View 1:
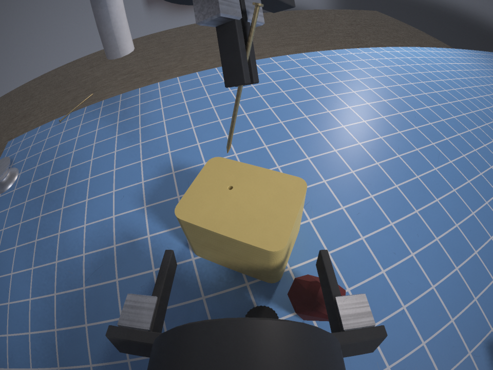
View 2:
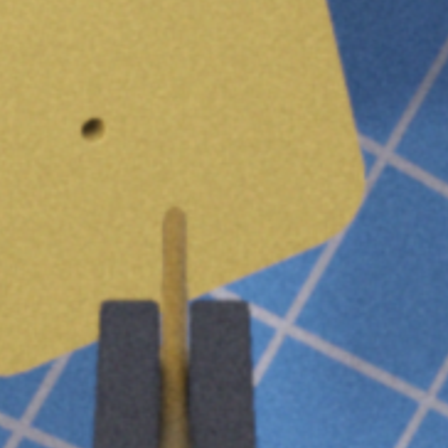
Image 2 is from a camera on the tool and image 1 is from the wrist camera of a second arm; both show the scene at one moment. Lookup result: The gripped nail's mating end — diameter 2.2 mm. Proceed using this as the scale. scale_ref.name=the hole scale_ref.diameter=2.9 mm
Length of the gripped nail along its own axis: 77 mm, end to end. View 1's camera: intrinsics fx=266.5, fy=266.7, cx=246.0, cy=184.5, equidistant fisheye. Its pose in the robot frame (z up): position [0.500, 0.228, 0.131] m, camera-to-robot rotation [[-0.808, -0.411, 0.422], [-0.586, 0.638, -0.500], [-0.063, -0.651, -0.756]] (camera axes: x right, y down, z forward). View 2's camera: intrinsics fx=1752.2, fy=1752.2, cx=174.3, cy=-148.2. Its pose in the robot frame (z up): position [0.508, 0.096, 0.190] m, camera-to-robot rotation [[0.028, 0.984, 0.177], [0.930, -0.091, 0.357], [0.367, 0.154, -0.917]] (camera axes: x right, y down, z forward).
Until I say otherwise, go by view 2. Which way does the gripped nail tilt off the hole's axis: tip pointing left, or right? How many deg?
Right, 22°
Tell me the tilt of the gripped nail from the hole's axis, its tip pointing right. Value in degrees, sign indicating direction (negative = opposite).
+22
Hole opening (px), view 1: [230, 187]
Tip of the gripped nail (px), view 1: [227, 153]
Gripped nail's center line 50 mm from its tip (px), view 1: [246, 58]
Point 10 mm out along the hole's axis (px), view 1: [228, 176]
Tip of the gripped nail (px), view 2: [174, 206]
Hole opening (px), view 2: [94, 130]
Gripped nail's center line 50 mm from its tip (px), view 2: [174, 439]
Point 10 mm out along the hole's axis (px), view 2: [124, 158]
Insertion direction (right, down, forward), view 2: [-0.37, -0.15, 0.92]
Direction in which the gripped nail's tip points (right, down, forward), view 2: [0.00, -0.13, 0.99]
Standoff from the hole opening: 28 mm
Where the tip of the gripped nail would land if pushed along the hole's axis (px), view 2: [84, 123]
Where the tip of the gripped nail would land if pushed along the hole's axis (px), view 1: [232, 187]
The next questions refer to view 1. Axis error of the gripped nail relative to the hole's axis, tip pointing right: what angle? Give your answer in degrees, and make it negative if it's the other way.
-17
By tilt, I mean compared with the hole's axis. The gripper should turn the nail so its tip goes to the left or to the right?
So the tip goes to the right.
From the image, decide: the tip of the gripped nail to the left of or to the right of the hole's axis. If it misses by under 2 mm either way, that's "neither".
neither
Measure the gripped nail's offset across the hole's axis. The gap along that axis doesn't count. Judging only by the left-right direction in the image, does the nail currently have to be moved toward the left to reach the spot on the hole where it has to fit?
Yes
